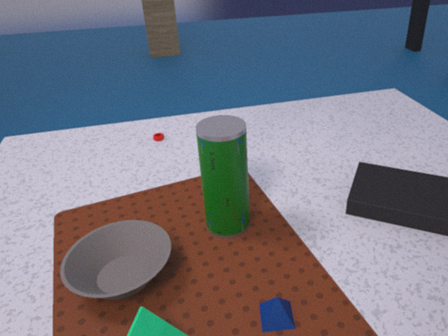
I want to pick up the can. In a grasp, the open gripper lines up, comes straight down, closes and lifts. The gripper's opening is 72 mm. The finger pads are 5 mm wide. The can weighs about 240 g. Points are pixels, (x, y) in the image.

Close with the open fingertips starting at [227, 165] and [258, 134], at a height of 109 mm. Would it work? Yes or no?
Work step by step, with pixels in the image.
Way in: clear.
The fingers overlap it by 25 mm from their tips.
They meet a corner or a slope.
That's too steep for friction to hold.
Answer: No
